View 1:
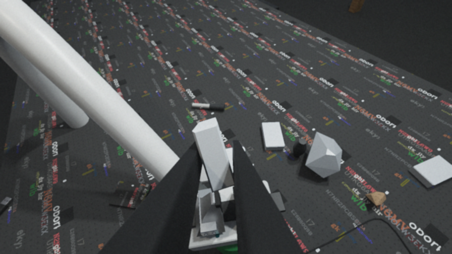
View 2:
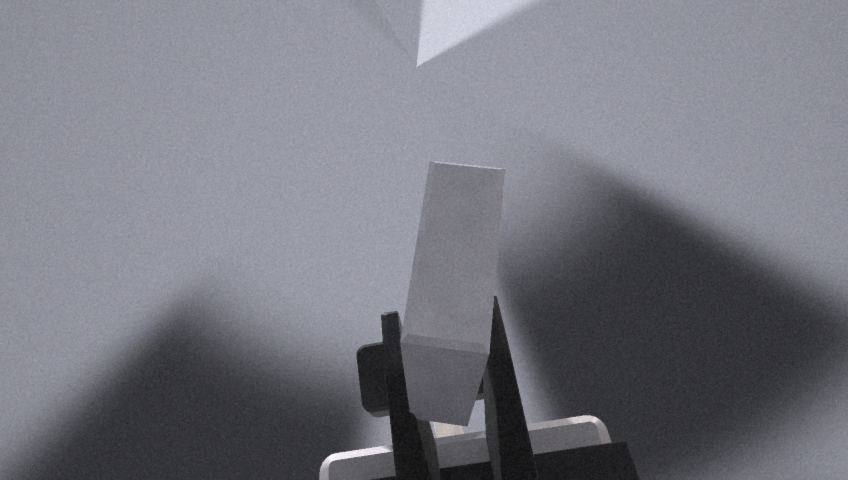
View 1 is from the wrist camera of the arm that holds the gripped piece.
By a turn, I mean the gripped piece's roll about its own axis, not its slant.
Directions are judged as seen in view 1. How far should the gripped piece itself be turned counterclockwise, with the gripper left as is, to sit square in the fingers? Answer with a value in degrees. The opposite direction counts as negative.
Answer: -15

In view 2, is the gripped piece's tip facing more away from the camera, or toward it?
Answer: Toward

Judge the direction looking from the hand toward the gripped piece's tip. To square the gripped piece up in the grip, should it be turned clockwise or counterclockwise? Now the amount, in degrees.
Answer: Clockwise, 15°

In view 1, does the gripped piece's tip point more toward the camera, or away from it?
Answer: Away

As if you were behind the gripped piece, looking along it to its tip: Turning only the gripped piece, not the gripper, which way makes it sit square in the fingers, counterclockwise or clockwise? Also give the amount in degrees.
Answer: Clockwise, 15°
